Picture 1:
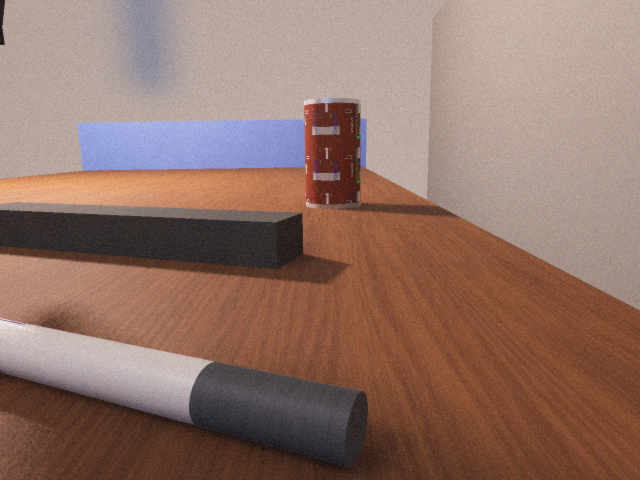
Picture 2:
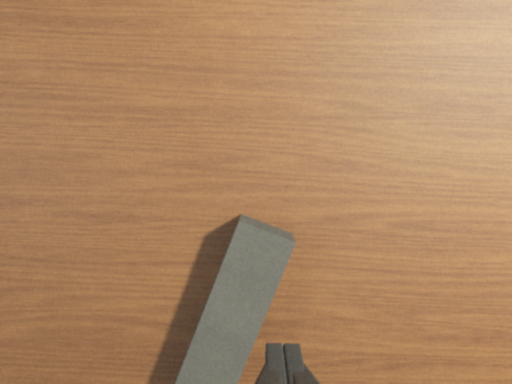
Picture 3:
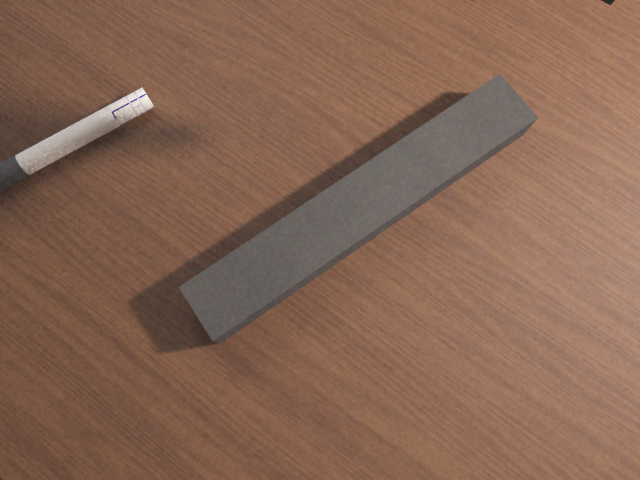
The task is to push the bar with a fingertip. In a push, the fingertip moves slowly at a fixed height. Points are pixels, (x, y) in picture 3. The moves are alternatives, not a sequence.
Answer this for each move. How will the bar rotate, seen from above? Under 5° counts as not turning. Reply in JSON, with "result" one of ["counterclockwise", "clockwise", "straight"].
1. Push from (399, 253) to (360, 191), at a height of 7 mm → {"result": "counterclockwise"}
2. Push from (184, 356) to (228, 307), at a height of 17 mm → {"result": "straight"}
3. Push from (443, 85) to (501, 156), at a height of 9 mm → {"result": "clockwise"}
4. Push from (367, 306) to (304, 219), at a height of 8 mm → {"result": "clockwise"}
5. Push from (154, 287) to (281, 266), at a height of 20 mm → {"result": "counterclockwise"}
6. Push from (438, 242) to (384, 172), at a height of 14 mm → {"result": "counterclockwise"}
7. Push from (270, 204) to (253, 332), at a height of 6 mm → {"result": "counterclockwise"}
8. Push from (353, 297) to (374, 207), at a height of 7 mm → {"result": "straight"}
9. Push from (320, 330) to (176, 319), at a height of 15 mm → {"result": "clockwise"}
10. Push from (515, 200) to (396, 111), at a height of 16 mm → {"result": "counterclockwise"}
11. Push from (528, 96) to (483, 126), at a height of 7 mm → {"result": "straight"}
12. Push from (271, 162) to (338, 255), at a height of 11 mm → {"result": "counterclockwise"}
